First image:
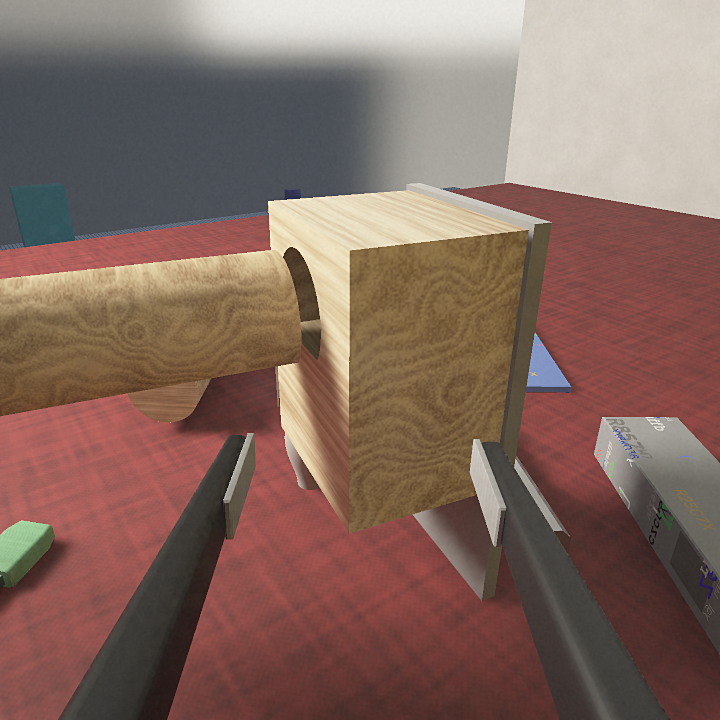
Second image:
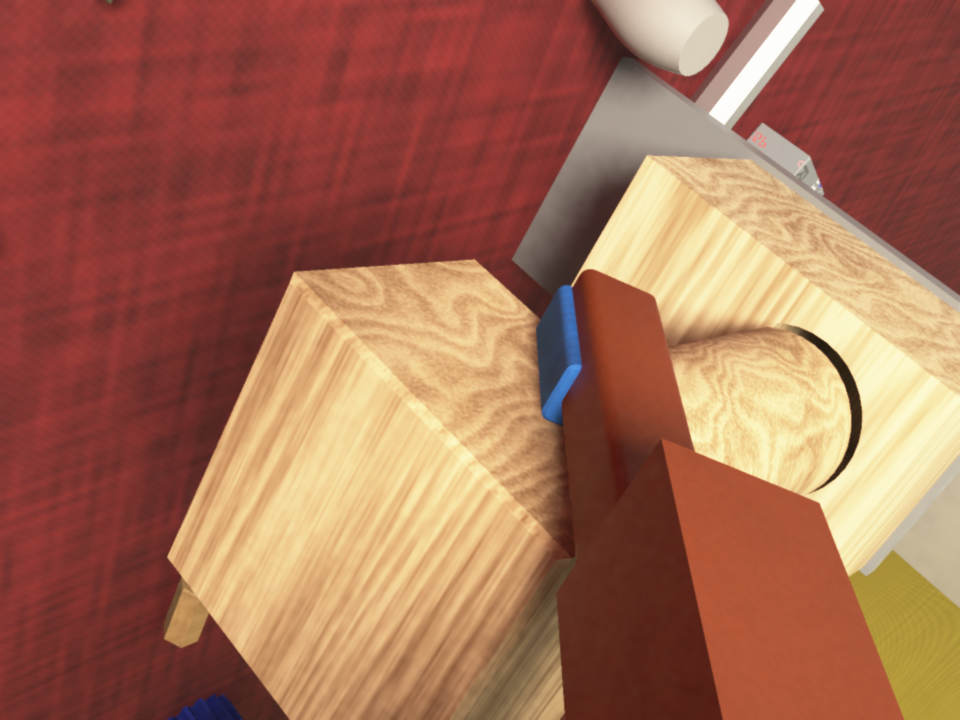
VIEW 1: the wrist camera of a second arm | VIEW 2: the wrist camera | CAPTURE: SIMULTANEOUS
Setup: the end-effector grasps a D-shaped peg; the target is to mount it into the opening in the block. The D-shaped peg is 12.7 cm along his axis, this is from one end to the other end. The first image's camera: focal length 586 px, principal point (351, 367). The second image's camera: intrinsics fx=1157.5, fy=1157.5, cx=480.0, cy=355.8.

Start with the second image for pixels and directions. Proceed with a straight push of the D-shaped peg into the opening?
Yes. It's lined up and straight, so push it straight in.
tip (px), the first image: (281, 311)
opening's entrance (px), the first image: (298, 309)
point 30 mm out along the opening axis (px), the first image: (201, 323)
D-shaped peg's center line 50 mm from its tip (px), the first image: (108, 336)
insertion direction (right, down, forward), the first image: [0.91, -0.18, 0.36]
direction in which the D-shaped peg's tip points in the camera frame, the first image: [0.92, -0.17, 0.36]
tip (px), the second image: (765, 414)
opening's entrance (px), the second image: (776, 410)
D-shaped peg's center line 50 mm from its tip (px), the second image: (643, 454)
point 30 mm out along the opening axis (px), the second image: (709, 432)
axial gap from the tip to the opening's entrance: 5.6 mm
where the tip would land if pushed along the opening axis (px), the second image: (776, 410)
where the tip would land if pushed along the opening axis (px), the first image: (298, 308)
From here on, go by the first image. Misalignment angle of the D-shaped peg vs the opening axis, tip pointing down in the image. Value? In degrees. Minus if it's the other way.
0
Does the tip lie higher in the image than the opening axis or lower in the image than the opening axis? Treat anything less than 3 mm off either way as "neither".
neither
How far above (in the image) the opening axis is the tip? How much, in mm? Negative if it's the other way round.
0.1
